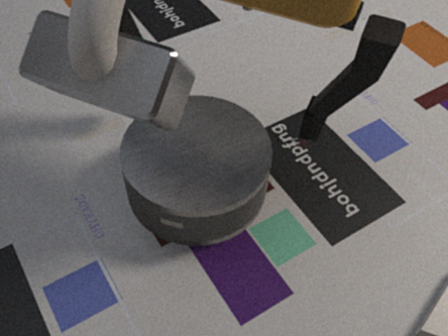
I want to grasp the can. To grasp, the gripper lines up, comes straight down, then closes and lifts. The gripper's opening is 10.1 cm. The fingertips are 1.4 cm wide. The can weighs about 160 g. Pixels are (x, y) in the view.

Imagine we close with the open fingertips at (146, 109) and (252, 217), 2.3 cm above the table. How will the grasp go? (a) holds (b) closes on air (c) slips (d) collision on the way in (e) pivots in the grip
a
